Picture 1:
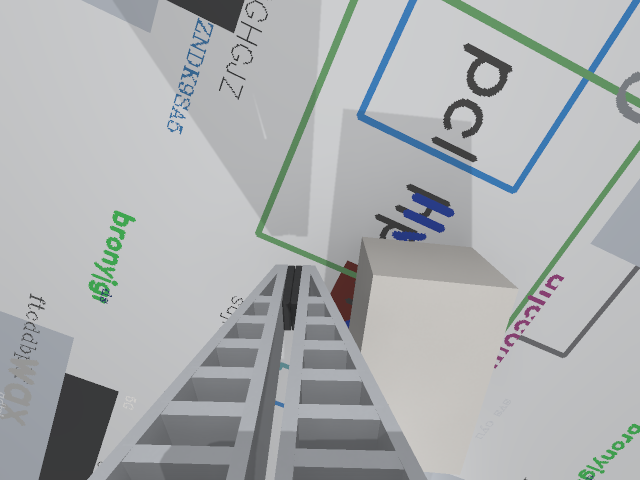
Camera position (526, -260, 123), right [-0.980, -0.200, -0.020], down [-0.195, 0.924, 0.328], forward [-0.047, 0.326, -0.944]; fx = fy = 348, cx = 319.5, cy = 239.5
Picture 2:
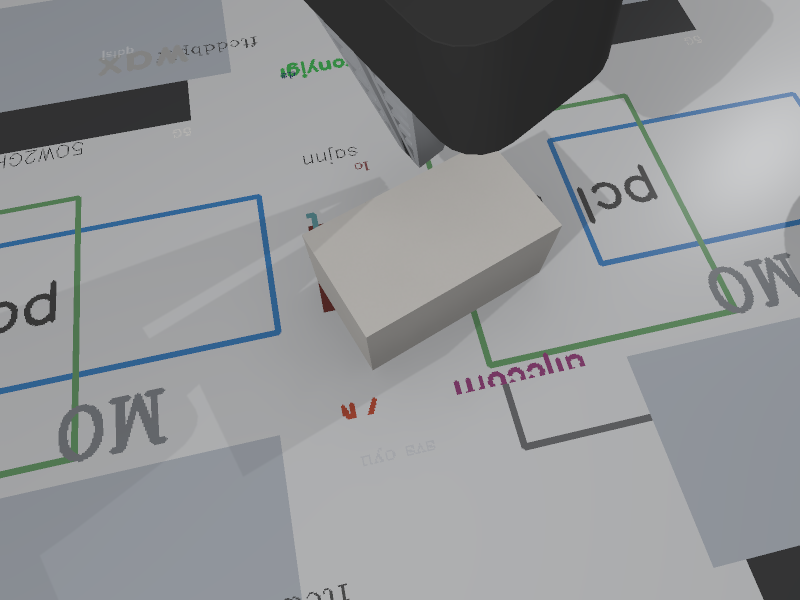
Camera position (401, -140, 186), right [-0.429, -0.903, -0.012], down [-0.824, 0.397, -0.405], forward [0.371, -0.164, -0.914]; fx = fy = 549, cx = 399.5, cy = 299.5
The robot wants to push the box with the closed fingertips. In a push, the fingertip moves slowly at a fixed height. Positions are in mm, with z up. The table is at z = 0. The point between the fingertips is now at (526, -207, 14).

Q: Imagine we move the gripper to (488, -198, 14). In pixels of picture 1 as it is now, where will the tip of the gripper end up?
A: (396, 320)

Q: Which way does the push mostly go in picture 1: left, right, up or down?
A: right

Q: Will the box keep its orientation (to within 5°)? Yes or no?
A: No
